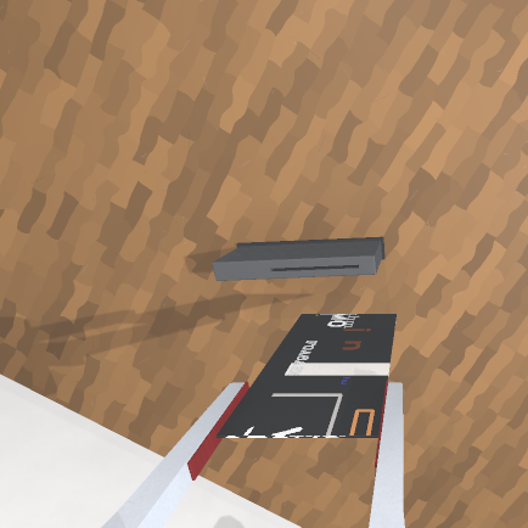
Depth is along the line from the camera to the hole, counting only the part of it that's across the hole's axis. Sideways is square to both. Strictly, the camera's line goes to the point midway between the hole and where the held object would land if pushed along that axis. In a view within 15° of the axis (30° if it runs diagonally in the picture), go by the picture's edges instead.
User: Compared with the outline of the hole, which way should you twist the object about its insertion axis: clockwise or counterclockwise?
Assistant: Twist it counterclockwise.
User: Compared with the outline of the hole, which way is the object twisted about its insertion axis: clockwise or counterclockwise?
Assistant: It's twisted clockwise.
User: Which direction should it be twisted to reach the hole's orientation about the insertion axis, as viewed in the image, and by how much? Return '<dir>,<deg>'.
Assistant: counterclockwise,3
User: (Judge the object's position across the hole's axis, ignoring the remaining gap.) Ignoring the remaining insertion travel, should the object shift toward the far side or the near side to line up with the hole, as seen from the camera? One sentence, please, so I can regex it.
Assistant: It should shift toward the near side.
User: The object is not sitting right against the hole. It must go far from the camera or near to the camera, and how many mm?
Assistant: Near to the camera, by 1.7 mm.
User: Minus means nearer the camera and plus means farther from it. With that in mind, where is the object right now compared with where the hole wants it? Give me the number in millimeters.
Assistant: +1.7 mm
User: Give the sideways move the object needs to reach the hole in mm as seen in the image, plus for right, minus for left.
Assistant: -31.3 mm
